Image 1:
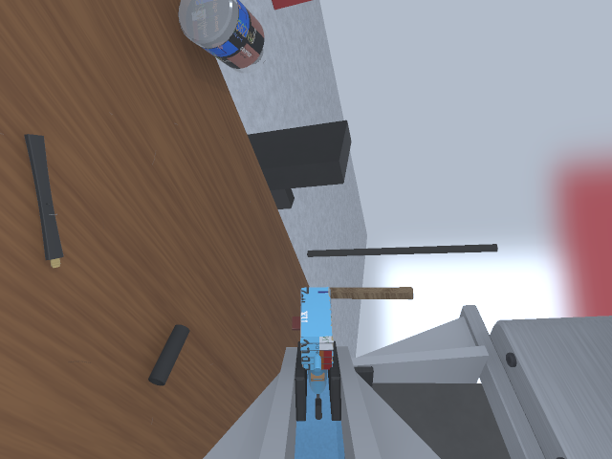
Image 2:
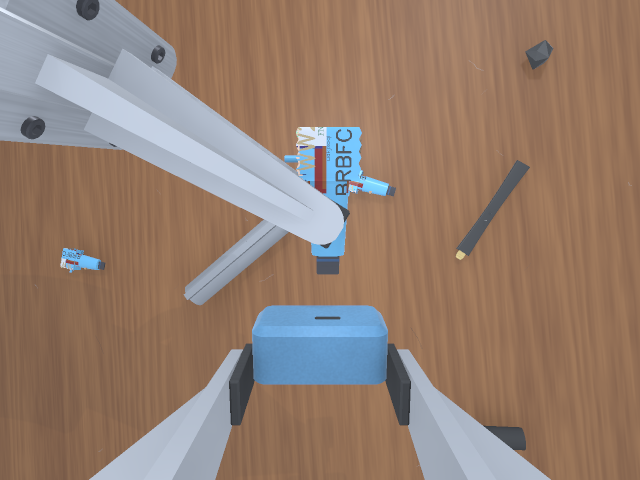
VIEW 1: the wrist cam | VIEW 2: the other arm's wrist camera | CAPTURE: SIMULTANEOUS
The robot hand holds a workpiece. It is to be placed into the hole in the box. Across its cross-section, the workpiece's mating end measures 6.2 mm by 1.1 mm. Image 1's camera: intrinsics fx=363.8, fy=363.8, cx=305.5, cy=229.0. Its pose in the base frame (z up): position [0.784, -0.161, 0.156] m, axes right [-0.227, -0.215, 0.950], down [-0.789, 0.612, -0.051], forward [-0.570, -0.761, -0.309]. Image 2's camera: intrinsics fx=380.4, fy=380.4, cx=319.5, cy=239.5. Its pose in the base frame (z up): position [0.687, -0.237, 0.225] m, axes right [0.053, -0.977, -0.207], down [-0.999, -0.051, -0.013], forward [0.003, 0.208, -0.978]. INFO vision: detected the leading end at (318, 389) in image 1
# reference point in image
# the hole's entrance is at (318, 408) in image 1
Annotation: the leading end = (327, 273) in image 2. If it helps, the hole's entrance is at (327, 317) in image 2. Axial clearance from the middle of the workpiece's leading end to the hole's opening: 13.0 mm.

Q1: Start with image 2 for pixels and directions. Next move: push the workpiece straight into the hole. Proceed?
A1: Yes. It's lined up and straight, so slide it straight in.
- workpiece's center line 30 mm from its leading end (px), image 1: (316, 331)
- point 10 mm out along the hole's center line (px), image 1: (318, 393)
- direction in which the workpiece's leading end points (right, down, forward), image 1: [0.03, 0.78, 0.63]
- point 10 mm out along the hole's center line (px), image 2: (327, 284)
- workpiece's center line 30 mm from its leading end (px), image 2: (328, 163)
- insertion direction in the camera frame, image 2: [0.00, 0.98, 0.19]
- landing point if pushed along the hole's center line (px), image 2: (327, 317)
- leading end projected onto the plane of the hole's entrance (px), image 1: (318, 408)
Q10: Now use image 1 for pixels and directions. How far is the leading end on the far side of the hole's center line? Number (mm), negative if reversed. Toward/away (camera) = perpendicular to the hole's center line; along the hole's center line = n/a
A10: 0.0
